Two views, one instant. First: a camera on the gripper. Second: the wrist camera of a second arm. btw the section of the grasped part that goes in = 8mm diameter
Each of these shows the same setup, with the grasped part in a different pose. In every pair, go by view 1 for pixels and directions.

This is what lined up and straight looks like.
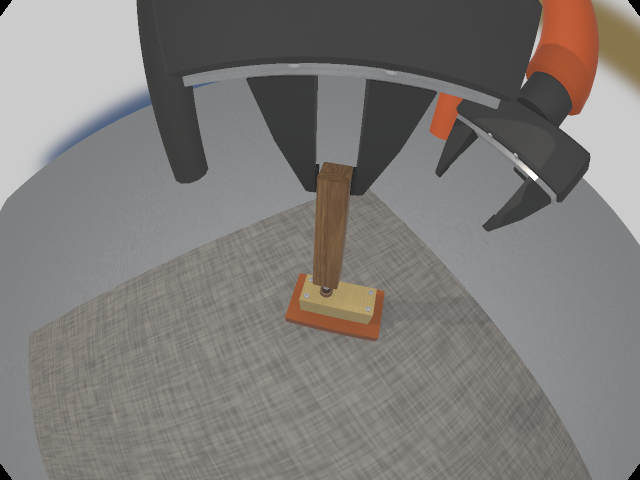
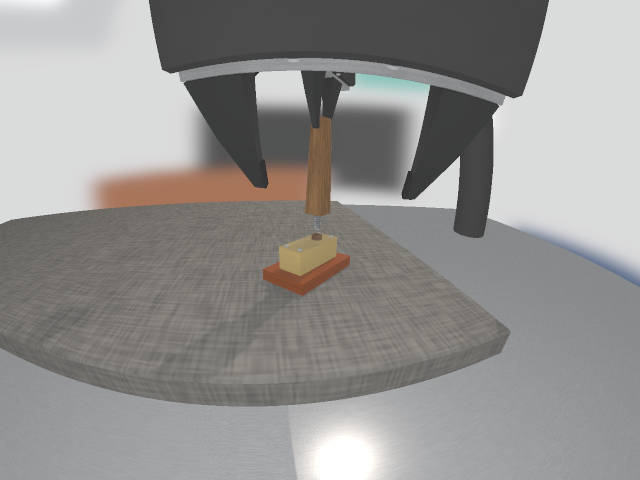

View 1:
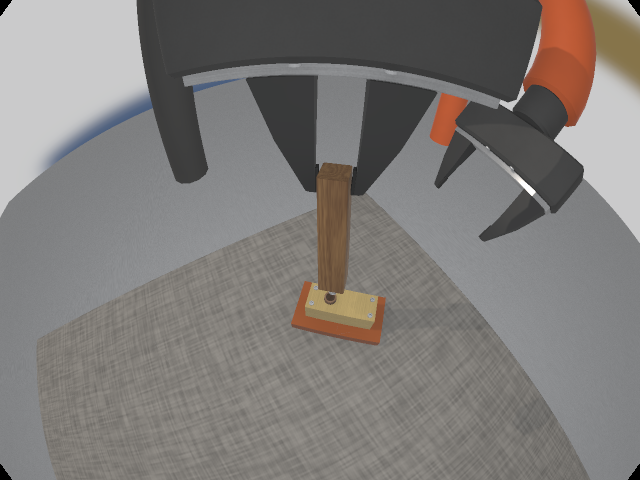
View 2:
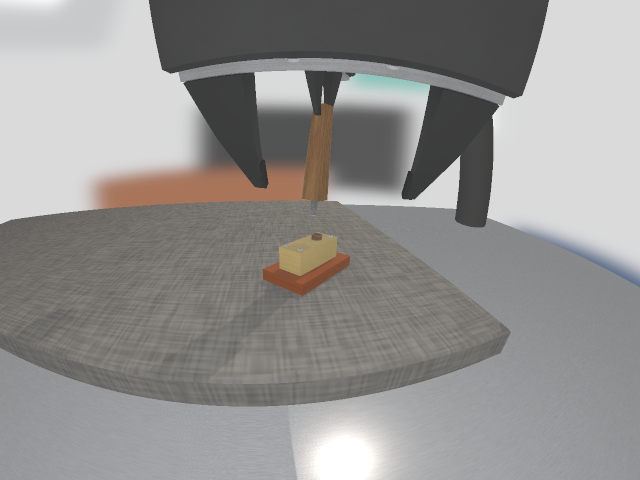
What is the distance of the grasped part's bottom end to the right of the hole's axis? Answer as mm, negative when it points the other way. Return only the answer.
1.8

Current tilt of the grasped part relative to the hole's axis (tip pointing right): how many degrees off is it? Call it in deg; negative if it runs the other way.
3

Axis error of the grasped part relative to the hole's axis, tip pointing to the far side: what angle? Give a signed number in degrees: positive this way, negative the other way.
-2

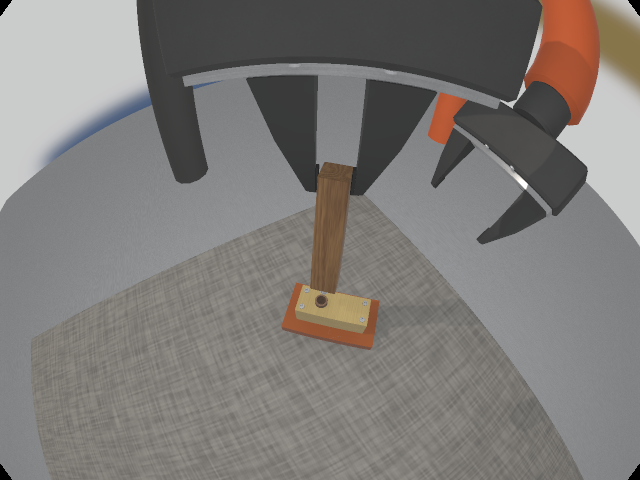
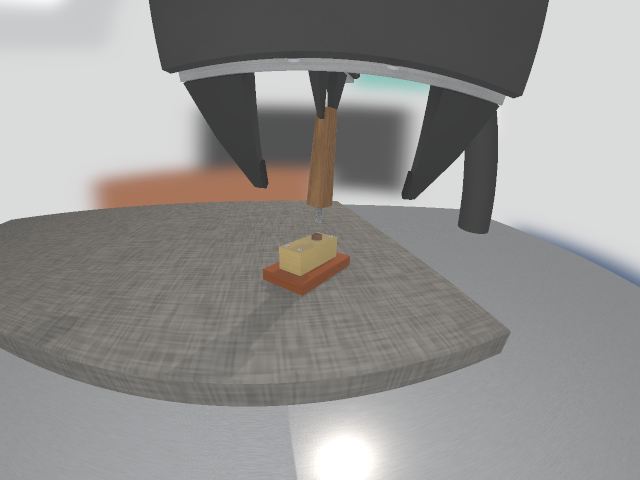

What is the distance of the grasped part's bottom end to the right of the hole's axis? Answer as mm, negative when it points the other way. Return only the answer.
2.1

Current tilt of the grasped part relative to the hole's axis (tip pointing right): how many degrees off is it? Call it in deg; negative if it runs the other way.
-1

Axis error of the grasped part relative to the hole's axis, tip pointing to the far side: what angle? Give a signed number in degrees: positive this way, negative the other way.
-3

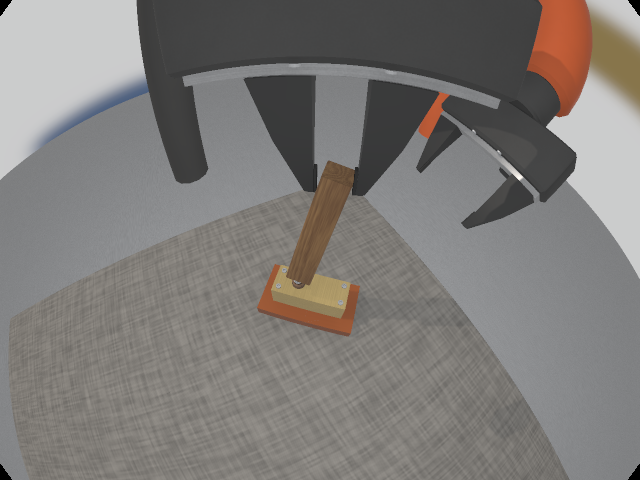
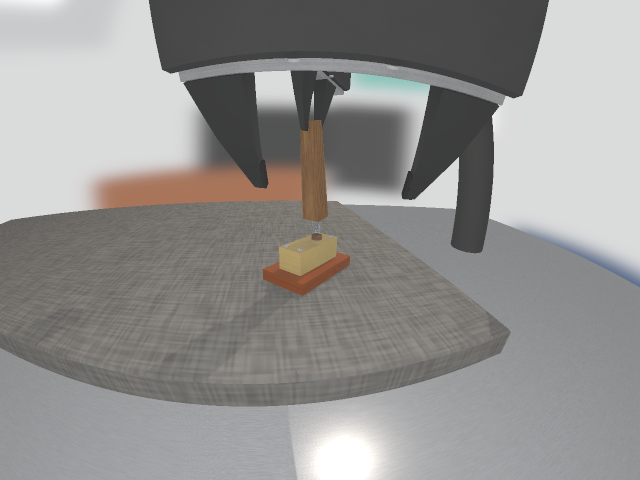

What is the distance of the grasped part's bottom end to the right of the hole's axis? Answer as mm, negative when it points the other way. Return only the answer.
-0.9

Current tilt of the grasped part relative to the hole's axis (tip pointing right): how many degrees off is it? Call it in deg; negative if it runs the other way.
-9

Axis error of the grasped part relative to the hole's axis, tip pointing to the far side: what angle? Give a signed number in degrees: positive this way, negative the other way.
2

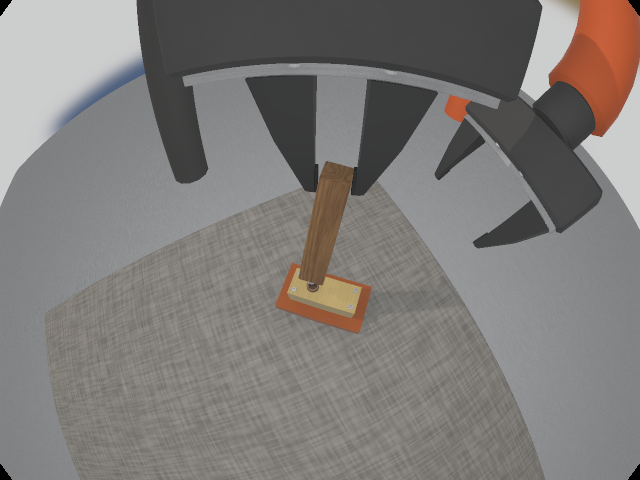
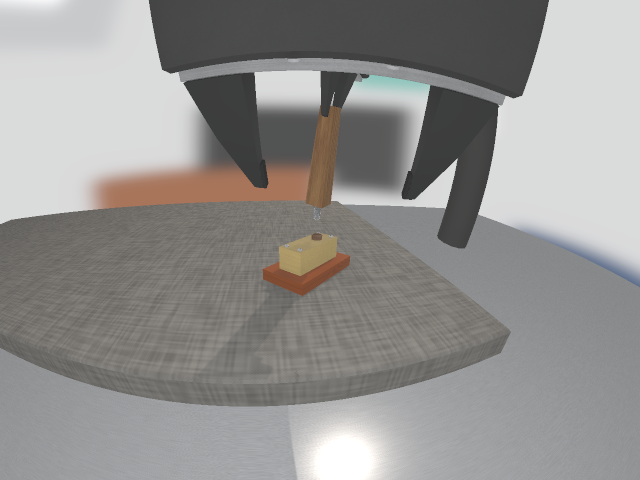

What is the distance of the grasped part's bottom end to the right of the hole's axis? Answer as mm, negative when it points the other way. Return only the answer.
-1.0

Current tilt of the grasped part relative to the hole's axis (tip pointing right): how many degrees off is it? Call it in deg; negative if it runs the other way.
-8

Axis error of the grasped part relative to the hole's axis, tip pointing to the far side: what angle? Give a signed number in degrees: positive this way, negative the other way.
-7
